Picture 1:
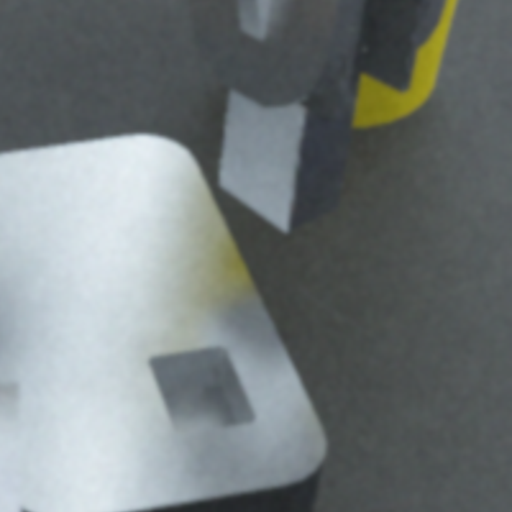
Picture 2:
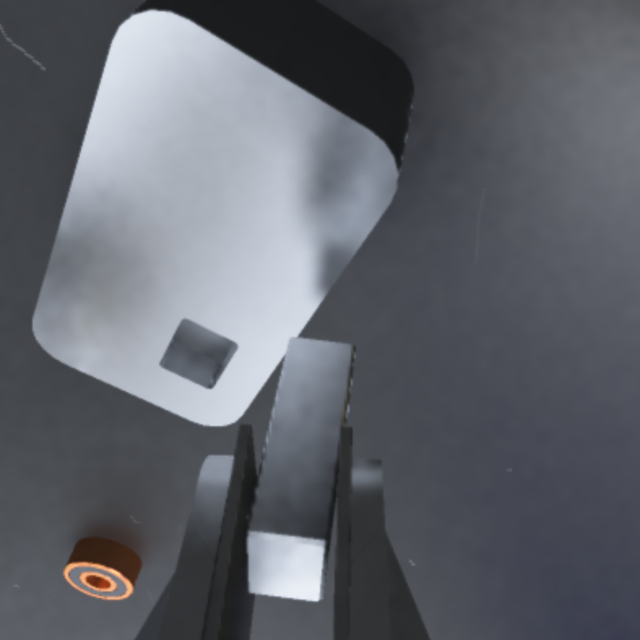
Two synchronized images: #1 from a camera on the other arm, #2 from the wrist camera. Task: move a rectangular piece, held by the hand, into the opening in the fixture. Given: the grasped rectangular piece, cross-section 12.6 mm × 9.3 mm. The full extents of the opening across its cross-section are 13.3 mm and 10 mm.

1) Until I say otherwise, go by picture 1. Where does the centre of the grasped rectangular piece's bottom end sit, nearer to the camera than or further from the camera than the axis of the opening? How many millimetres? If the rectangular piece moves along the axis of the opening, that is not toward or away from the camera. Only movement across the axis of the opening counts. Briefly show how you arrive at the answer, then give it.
Picture 1: tip at [278, 197], opening at [201, 388]
Picture 2: tip at [320, 371], opening at [198, 355]
Let g be the gap along the axis, d the offset away from picture 1's camera, and s the offset to the right in picture 1
s ≈ 6.6 mm
In picture 1 it looks 24.7 mm out along the axis: 0.7 g + 0.71 d - 0.02 s = 24.7
In picture 2 it looks -4.5 mm out along the axis: 0.73 g - 0.61 d + 0.31 s = -4.5
Solving: g = 11.1 mm, d = 24.0 mm
Answer: Further, 24.0 mm
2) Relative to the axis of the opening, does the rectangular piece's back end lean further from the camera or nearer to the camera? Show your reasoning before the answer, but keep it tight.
Tip at [278, 197]
10 mm back along its center line: [287, 131]
If it were straight, that would be at [286, 133]
The difference has a component of 2.9 px further from the camera
At about 5.02 px/mm, that's 2.9 / 5.02 = 0.6 mm
Its back end leans asin(0.6 / 10) = 3° that way, so its tip points nearer to the camera
Answer: Further
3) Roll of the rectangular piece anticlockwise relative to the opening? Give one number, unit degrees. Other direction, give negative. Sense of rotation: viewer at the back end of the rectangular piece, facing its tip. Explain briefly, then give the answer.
Across its tip, its midline runs from [246, 175] to [311, 220]
Matched to the opening, that would run from [263, 170] to [294, 225]
So it's rolled about 24° anticlockwise
Answer: 24
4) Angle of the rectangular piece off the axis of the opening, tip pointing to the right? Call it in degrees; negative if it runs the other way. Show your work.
Tip at [278, 197]
10 mm back along its center line: [287, 131]
If it were straight, that would be at [286, 133]
The difference has a component of 0.7 px to the right
At about 8.37 px/mm, that's 0.7 / 8.37 = 0.1 mm
Its back end leans asin(0.1 / 10) = 1° that way, so its tip points to the left
Answer: -1
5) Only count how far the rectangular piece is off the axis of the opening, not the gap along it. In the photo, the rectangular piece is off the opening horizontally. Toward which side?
The right side
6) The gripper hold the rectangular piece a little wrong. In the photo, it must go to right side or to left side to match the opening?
Left side
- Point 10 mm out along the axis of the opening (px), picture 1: [207, 328]
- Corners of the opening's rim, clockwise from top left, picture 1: [145, 357], [224, 344], [258, 421], [176, 435]
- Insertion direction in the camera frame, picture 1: [0.01, 0.73, 0.69]
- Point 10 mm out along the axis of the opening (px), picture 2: [180, 398]
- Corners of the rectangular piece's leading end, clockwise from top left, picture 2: [292, 337], [352, 344], [345, 403], [290, 396]
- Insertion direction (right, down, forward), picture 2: [0.15, -0.74, 0.65]
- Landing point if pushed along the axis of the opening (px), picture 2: [332, 322]
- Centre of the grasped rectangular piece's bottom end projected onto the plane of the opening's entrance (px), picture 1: [269, 263]
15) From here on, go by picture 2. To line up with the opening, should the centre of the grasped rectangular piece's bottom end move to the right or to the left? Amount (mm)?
Left, 18.5 mm
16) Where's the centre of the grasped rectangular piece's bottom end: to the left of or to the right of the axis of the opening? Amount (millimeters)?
Right, 18.5 mm
